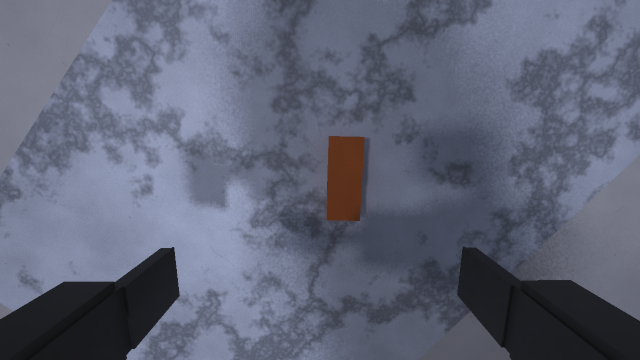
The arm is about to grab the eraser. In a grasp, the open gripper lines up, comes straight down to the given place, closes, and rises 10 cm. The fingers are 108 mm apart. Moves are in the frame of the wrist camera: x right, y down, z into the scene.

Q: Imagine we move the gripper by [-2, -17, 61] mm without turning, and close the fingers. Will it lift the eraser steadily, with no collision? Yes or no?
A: Yes

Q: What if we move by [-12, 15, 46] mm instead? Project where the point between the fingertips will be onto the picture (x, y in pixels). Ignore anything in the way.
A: [298, 268]
